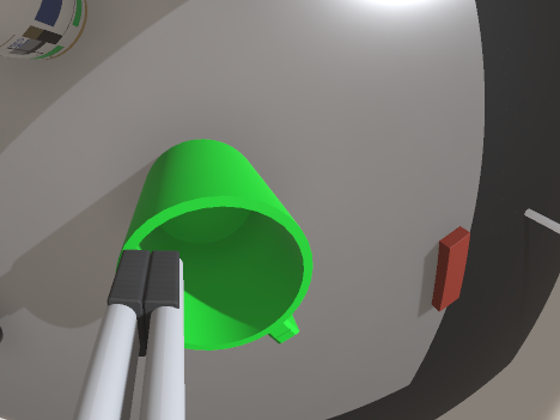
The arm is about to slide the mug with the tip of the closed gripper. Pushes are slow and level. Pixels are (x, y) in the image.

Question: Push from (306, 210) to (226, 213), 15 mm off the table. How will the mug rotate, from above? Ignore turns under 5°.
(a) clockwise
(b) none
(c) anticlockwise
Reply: b
